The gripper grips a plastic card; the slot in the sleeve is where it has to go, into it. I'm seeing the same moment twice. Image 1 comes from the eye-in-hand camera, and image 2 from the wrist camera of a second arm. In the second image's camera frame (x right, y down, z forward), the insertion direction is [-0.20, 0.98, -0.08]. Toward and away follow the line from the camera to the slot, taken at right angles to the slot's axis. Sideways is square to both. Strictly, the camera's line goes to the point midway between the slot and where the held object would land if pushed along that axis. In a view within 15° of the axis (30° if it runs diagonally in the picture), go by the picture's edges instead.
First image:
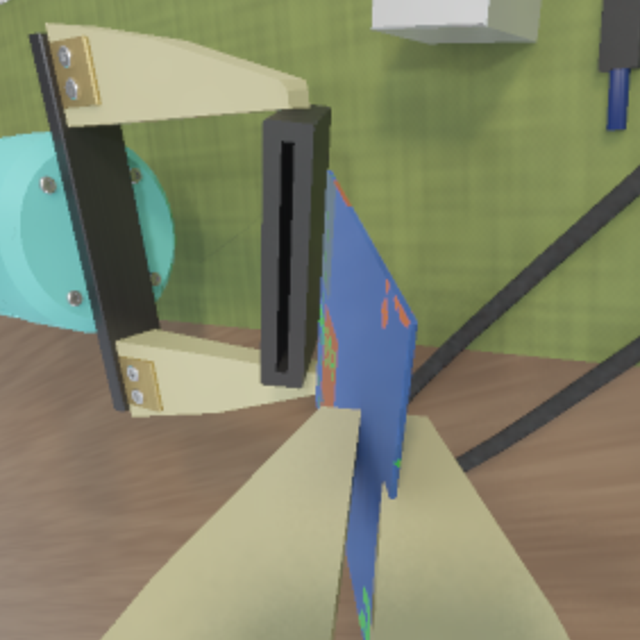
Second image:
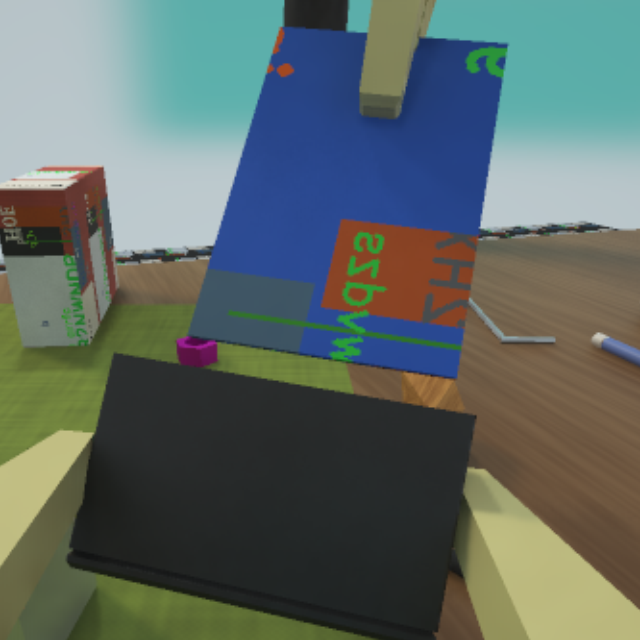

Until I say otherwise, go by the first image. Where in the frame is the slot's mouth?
(284, 266)

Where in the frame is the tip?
(322, 292)

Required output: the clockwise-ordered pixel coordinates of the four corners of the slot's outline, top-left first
(281, 140), (294, 142), (287, 373), (276, 372)

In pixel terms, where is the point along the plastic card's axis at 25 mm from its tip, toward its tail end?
(335, 335)

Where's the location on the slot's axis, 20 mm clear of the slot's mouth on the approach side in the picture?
(269, 294)

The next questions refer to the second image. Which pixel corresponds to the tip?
(317, 357)

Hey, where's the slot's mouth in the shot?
(290, 389)

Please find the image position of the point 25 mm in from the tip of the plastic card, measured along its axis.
(341, 251)

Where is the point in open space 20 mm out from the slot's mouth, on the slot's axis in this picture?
(311, 283)

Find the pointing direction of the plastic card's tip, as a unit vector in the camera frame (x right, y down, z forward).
[-0.22, 0.93, -0.29]

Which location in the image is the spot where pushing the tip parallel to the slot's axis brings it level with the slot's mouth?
(308, 402)

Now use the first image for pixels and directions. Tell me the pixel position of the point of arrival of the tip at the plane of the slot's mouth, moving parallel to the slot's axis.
(327, 280)

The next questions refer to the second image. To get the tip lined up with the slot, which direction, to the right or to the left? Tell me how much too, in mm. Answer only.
3.8 mm left

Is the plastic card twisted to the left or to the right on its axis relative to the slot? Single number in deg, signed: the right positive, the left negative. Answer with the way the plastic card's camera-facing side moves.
0

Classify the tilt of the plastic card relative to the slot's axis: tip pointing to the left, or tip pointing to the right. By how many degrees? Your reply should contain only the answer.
2° left

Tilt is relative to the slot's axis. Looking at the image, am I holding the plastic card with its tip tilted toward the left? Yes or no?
Yes

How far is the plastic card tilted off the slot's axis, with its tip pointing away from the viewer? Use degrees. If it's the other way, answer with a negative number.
-12

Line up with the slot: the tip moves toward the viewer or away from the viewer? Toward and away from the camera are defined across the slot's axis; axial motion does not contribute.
toward

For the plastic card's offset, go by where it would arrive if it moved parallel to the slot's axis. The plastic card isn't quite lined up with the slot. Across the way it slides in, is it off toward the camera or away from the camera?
away

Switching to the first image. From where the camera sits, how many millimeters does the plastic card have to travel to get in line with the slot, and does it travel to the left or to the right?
10.4 mm, to the left

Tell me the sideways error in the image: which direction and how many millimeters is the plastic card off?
Right, 10.4 mm
